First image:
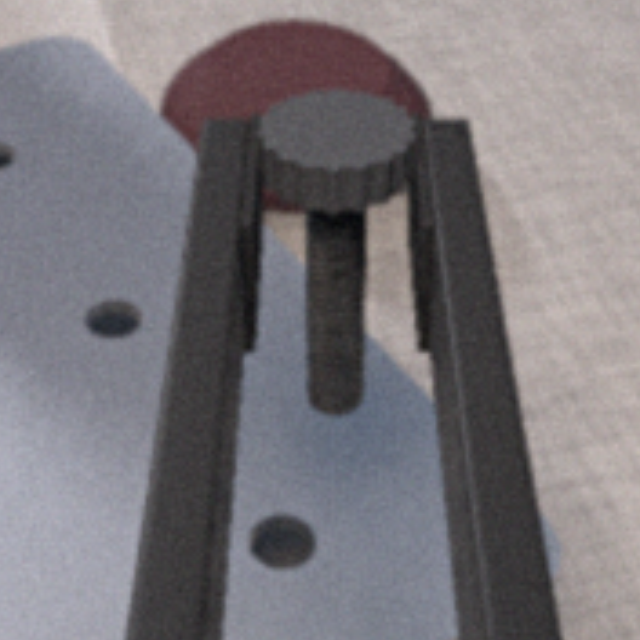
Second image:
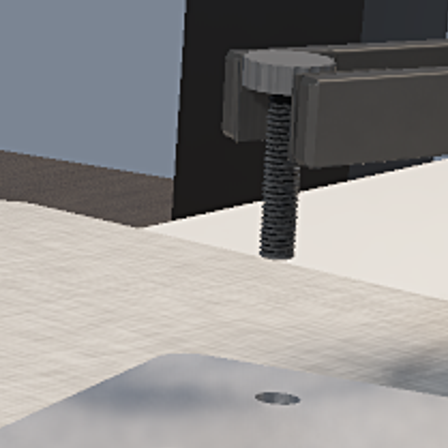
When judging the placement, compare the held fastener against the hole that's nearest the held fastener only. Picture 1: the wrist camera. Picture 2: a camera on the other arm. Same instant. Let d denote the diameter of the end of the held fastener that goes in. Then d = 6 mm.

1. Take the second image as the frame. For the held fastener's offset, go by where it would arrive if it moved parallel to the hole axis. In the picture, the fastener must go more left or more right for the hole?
More right
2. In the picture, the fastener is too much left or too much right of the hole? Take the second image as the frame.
Too much left
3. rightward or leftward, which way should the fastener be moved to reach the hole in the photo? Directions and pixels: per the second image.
rightward
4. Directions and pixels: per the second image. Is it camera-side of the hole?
No.
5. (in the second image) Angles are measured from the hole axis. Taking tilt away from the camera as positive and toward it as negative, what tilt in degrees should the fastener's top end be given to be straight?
+5°
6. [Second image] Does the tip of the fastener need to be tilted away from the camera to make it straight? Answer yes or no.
no
